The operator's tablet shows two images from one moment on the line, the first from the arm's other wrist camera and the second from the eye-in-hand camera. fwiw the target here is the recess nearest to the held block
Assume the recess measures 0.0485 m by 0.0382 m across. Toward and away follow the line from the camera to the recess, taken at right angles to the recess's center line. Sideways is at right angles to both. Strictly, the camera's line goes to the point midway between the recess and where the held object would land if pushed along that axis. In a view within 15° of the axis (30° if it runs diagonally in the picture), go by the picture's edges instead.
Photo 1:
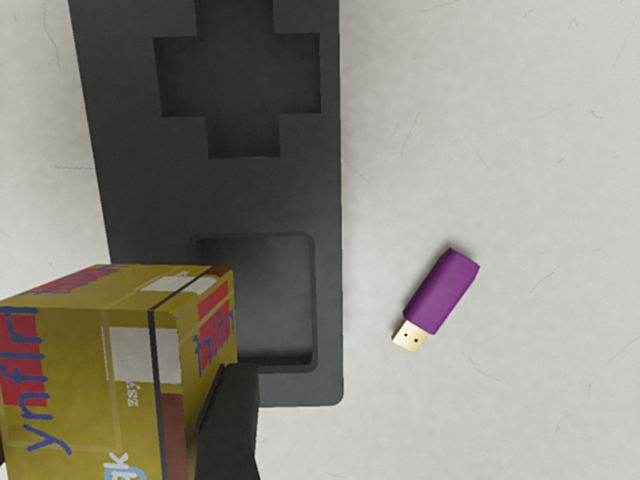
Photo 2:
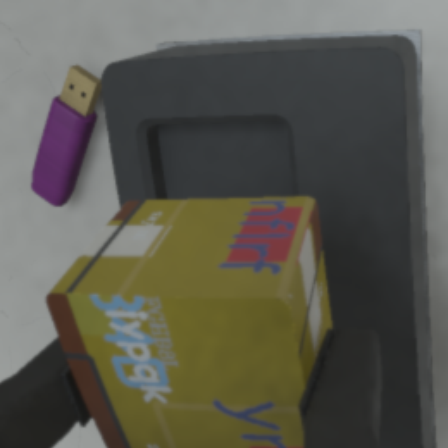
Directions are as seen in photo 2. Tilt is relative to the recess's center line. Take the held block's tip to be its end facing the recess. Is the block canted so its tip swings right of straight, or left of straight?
Left
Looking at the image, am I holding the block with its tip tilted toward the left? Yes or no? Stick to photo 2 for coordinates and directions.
Yes
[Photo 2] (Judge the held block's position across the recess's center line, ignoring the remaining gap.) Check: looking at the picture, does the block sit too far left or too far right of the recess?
Too far right
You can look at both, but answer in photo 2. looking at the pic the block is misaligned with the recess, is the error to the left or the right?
to the right
